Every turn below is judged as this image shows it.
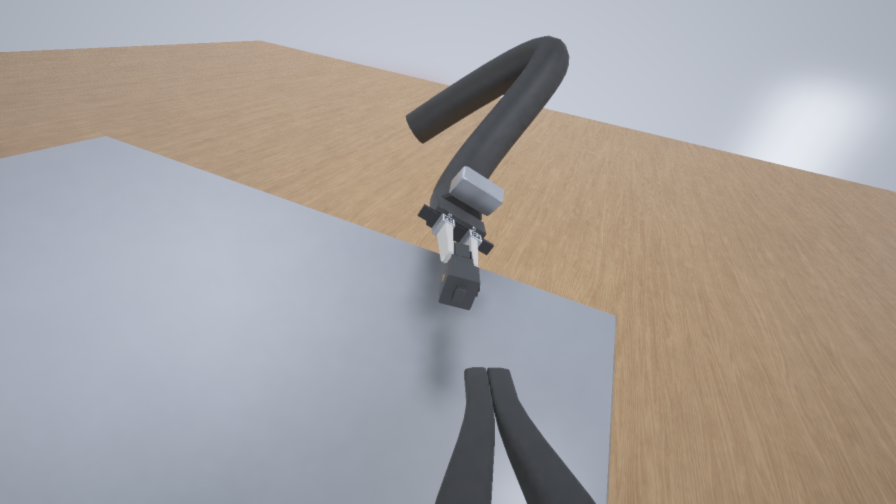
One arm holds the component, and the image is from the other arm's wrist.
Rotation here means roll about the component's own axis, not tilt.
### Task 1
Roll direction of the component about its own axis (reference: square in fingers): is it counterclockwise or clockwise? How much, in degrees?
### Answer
counterclockwise, 16 deg

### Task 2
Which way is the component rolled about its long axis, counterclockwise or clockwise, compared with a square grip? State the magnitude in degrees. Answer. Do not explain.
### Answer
counterclockwise, 16 deg
